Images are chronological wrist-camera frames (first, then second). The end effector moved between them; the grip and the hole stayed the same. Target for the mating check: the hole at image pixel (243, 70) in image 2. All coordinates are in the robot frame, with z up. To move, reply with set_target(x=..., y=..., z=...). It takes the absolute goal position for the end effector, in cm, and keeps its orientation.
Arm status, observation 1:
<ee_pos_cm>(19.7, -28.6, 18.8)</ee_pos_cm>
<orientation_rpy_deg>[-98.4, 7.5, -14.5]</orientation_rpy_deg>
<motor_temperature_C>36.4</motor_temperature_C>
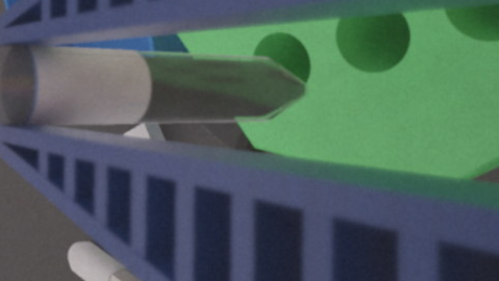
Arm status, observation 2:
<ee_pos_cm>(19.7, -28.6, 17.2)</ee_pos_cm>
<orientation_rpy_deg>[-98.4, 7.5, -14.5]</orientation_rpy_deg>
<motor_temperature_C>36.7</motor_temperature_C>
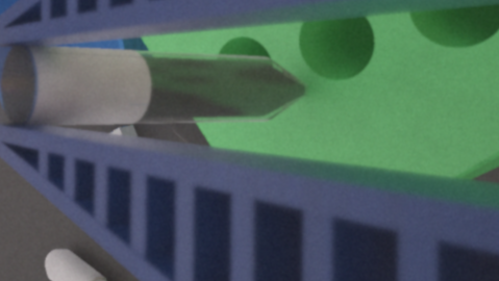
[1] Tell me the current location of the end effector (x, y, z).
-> (19.7, -28.6, 17.2)
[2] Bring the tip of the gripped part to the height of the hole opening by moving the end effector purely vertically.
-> set_target(x=19.7, y=-28.6, z=17.1)
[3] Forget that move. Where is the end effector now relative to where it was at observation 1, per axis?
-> (0.0, 0.0, -1.6)
